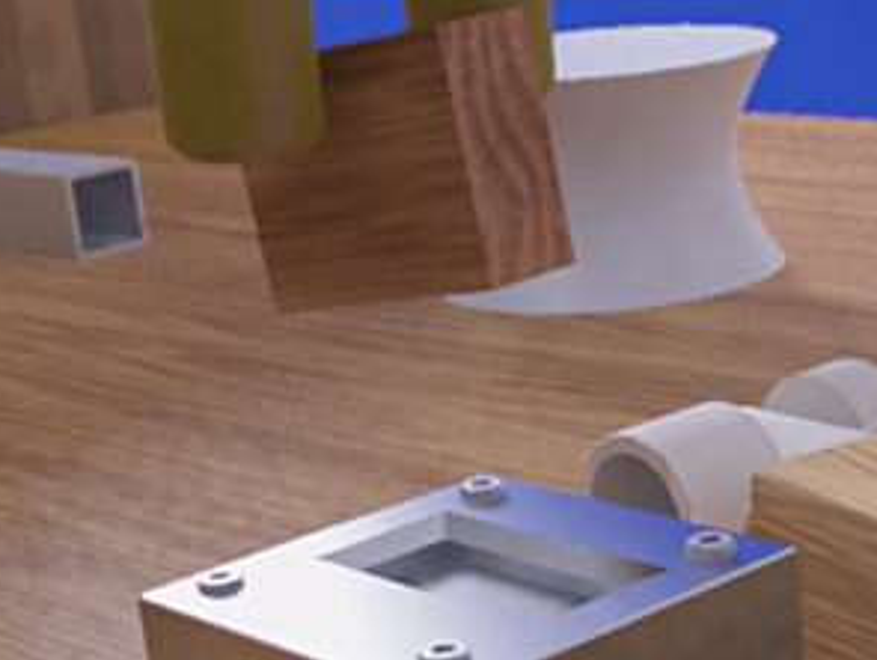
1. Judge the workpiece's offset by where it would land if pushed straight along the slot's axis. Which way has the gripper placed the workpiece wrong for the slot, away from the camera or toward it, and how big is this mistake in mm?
Away from the camera, 3.3 mm.
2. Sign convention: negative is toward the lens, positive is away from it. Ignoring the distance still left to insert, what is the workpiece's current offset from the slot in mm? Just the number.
3.3
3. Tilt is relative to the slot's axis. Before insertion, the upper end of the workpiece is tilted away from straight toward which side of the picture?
Left
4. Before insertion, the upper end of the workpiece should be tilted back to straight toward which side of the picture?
Right
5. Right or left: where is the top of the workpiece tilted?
left
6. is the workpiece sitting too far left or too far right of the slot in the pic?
too far left
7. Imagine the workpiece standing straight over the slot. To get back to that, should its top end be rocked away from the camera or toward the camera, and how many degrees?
Toward the camera, 6 degrees.
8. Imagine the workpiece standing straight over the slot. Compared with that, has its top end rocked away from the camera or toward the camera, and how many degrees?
Away from the camera, 6 degrees.
